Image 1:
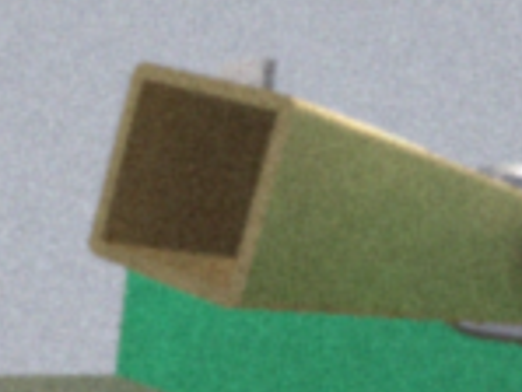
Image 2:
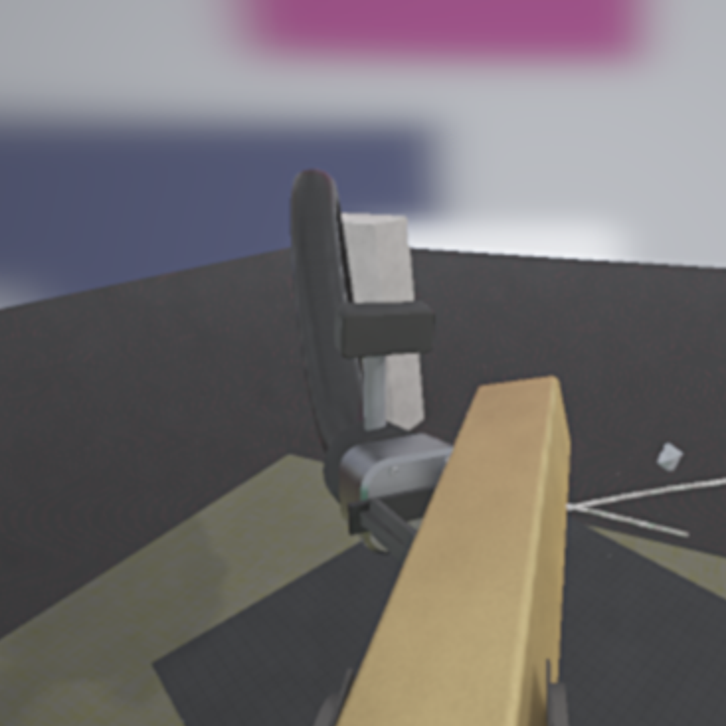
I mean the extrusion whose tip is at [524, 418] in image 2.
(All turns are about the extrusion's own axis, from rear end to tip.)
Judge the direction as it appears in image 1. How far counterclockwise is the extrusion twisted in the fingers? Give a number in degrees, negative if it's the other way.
-10

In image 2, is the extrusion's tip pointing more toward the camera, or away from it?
away

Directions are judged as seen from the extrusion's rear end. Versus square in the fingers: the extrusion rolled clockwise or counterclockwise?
counterclockwise
